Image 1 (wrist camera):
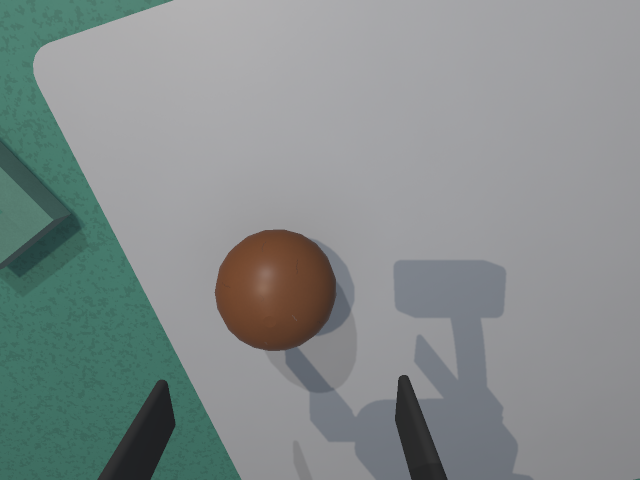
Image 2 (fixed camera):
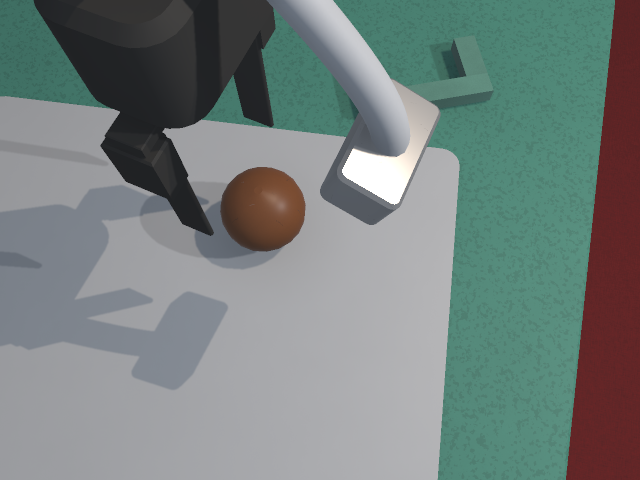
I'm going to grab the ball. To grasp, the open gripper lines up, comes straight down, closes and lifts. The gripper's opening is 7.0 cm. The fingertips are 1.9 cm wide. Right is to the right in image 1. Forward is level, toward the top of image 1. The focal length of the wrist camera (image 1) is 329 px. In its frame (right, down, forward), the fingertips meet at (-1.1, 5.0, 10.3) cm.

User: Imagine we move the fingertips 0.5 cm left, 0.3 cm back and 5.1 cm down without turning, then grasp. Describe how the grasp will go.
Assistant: It's held firmly, and lifts cleanly.
